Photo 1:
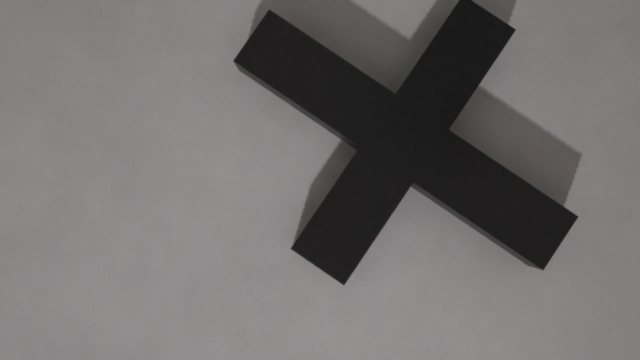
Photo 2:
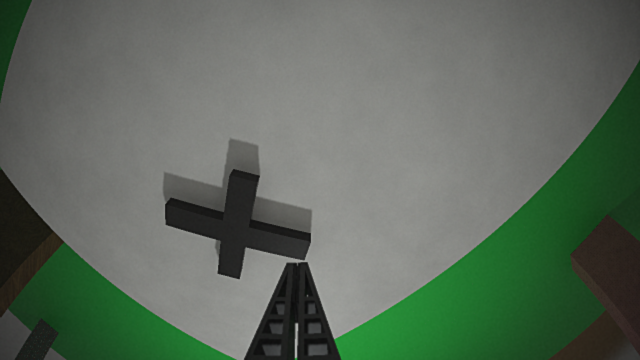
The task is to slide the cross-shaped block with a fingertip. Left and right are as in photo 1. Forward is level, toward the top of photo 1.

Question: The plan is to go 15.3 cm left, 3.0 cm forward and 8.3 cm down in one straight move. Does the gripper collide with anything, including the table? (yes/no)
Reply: no
